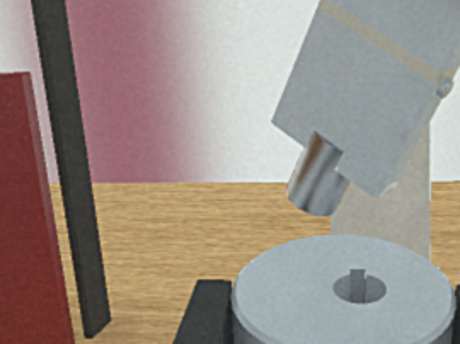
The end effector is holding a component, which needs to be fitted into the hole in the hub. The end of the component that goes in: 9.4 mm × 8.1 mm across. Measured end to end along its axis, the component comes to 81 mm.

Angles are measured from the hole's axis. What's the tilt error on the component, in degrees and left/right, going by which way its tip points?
21.4° left

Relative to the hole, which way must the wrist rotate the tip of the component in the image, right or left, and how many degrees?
Right, 21.4 degrees

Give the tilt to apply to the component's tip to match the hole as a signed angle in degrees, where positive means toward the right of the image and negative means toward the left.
+21.4°

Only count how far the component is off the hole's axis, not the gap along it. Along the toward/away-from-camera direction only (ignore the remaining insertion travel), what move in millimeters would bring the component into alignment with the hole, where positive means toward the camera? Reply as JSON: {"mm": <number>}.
{"mm": -2}

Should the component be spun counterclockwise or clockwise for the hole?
Counterclockwise

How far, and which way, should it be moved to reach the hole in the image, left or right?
8 mm right

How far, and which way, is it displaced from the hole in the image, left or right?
8 mm left

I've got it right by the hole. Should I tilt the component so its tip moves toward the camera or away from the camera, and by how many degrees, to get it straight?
Tip toward the camera, 3.0°

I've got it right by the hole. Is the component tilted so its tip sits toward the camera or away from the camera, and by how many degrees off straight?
Tip away from the camera, 3.0°
